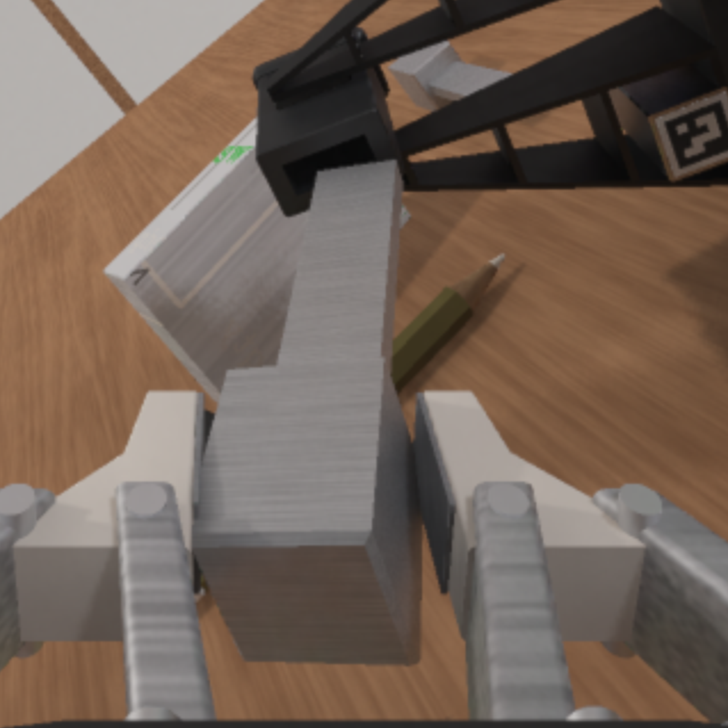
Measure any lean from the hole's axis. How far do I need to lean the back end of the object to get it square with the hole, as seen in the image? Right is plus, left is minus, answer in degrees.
10°
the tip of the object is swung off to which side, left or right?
right
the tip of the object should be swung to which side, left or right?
left
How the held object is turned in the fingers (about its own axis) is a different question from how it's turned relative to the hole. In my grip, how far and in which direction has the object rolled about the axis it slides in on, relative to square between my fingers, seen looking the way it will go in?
18° counterclockwise
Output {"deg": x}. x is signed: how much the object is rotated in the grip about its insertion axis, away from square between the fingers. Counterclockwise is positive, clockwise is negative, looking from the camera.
{"deg": 18}
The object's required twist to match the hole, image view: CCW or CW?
CCW
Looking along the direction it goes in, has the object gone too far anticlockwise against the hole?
No
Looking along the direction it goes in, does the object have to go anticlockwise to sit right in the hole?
Yes
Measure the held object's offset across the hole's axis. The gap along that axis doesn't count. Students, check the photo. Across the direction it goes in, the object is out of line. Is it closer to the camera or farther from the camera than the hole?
Farther
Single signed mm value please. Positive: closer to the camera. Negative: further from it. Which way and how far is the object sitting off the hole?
-1
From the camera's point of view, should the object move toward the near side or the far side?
Toward the near side.
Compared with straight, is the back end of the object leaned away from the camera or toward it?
Away from the camera
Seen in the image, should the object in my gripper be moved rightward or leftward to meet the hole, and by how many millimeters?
Leftward, 6 mm
